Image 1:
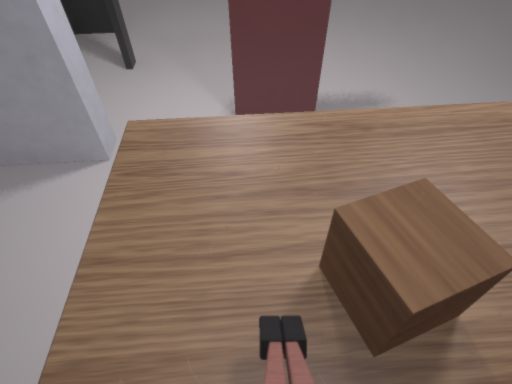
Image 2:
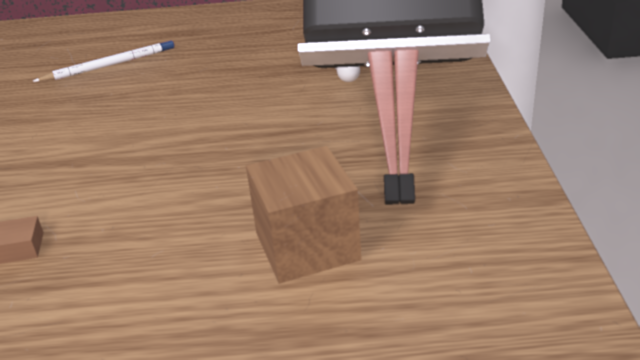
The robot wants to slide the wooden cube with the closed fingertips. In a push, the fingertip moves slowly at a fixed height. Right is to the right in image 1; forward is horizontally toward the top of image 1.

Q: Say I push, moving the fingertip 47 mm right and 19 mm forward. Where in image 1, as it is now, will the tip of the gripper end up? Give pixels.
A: (373, 285)

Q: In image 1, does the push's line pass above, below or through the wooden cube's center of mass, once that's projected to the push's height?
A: Through it

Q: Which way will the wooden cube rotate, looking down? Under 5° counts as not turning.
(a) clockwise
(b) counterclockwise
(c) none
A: c

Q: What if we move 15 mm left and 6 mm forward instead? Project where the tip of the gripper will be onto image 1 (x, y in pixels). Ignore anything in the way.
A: (246, 311)

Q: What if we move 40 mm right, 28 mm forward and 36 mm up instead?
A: (374, 225)
